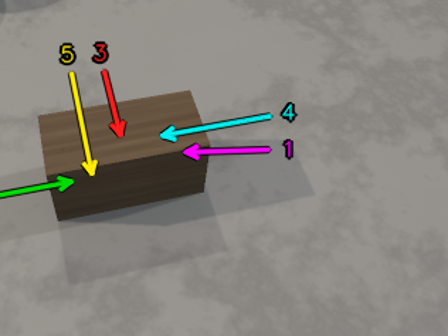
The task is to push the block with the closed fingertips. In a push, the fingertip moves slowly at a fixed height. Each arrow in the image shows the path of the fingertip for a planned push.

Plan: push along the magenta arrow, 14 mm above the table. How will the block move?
It slides along with almost no turn.
